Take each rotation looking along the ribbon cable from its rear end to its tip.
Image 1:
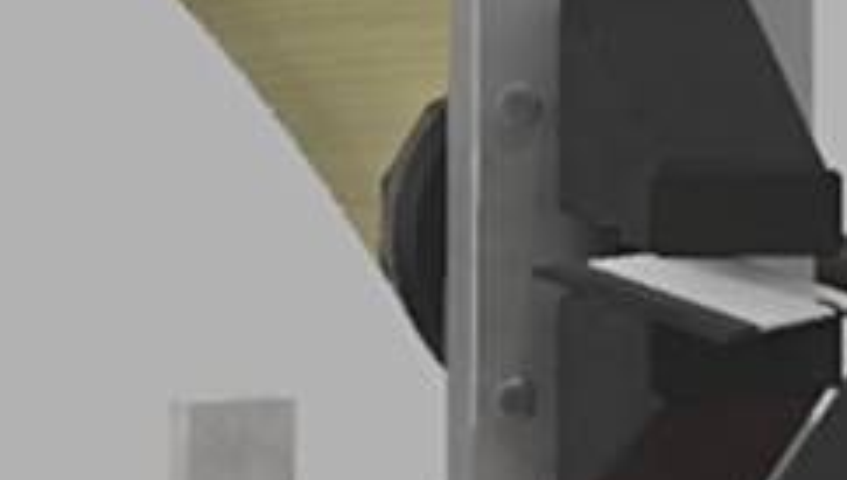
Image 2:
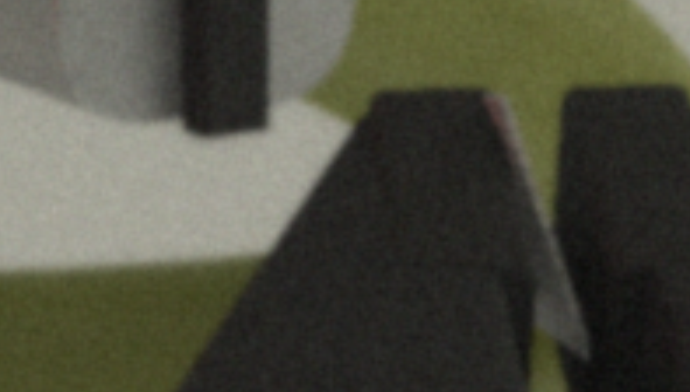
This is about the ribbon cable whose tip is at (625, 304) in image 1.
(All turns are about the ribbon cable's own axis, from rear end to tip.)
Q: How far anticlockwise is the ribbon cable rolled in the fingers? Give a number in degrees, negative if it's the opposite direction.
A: +18
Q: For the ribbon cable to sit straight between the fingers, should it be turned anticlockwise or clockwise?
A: clockwise
